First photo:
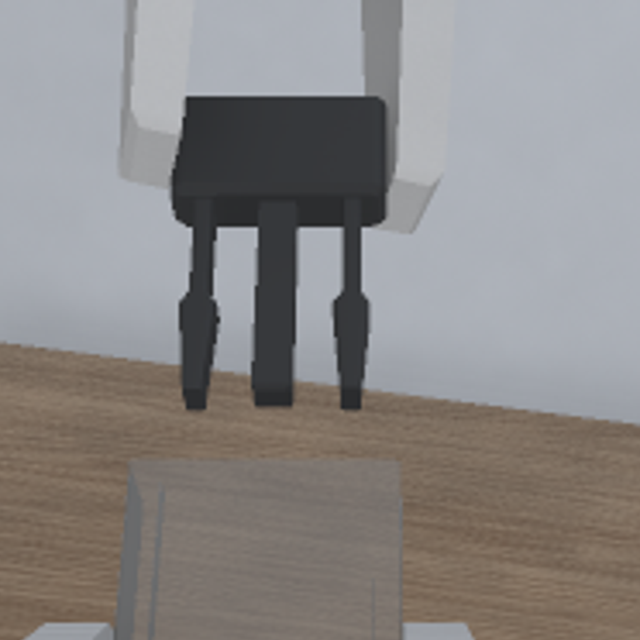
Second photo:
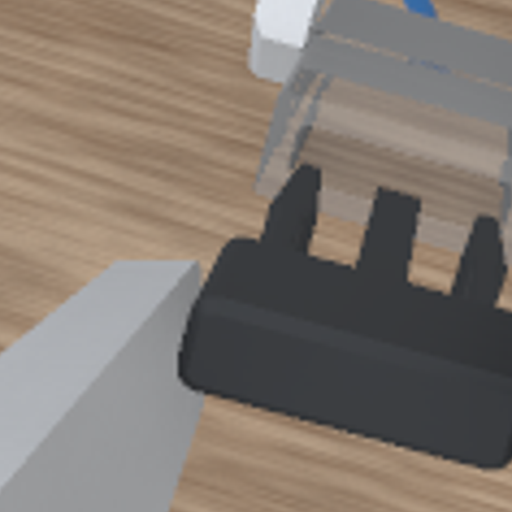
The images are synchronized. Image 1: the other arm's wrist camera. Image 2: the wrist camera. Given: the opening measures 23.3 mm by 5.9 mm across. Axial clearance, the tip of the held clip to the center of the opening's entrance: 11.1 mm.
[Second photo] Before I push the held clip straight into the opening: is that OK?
Yes. It's lined up and straight, so slide it straight in.
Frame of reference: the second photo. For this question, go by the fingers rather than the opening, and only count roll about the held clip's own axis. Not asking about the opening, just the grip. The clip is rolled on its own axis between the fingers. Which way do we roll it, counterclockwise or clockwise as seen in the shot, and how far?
Counterclockwise, 16°
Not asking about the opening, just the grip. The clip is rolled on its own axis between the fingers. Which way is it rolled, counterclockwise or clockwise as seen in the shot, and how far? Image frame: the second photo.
Clockwise, 16°
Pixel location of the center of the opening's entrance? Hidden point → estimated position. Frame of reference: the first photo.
(268, 485)
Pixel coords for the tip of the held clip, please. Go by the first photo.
(272, 399)
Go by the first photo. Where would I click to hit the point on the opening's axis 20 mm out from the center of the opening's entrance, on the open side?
(274, 334)
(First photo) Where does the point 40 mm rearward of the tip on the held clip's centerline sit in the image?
(282, 128)
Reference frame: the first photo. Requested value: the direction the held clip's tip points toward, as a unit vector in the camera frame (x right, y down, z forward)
[0.00, 0.90, -0.43]
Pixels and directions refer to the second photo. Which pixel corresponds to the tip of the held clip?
(393, 213)
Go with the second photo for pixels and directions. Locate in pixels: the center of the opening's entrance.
(401, 181)
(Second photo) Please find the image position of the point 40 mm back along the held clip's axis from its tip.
(356, 376)
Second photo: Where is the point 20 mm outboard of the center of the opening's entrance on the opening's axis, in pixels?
(386, 243)
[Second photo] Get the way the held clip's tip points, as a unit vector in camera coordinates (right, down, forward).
[0.00, -0.31, 0.95]
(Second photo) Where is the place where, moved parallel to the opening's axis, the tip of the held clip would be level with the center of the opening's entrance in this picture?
(401, 180)
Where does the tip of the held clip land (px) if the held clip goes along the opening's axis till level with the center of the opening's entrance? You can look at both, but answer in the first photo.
(268, 485)
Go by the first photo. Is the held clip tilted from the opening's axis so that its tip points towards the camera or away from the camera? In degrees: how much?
0°
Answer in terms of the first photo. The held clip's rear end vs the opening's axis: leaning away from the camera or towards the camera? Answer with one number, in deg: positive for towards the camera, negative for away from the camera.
0
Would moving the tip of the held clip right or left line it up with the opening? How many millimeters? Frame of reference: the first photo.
0.0 mm
